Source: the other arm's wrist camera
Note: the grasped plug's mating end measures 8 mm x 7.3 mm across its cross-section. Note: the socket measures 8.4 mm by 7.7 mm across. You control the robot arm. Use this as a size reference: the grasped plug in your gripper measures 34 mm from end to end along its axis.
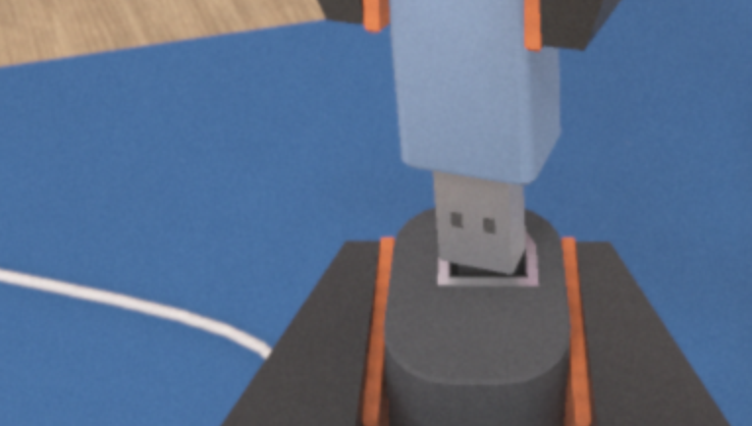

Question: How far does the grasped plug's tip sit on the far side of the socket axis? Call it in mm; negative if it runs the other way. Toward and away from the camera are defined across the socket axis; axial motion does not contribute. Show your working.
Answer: Leading end at (487, 247), socket at (488, 252)
Gap along the axis ≈ 2.6 mm
Pushed straight in, it lands at (487, 265)
Its miss has a component of 13.7 px towards the camera
Scale that way ≈ 6.56 px/mm
Offset = 13.7 / 6.56 = 2.1 mm
=> -2.1
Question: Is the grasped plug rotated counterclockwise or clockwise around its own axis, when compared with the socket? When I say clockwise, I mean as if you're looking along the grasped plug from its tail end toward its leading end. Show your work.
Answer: Across its leading end, its midline runs from (452, 240) to (523, 254)
Matched to the socket, that would run from (450, 248) to (525, 245)
So it's rolled about 20° clockwise
=> clockwise
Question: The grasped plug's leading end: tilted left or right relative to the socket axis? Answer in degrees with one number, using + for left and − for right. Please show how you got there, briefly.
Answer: Leading end at (487, 247)
20 mm back along its center line: (479, 80)
If it were straight, that would be at (489, 89)
The difference has a component of 10.9 px left
At about 10.22 px/mm, that's 10.9 / 10.22 = 1.1 mm
Its tail end leans asin(1.1 / 20) = 3° that way, so its leading end points right
=> -3
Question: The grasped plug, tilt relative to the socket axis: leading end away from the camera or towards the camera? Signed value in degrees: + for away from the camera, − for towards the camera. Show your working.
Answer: Leading end at (487, 247)
20 mm back along its center line: (479, 80)
If it were straight, that would be at (489, 89)
The difference has a component of 9.5 px away from the camera
At about 5.63 px/mm, that's 9.5 / 5.63 = 1.7 mm
Its tail end leans asin(1.7 / 20) = 5° that way, so its leading end points towards the camera
=> -5
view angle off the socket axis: 47°
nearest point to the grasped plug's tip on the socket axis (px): (488, 233)
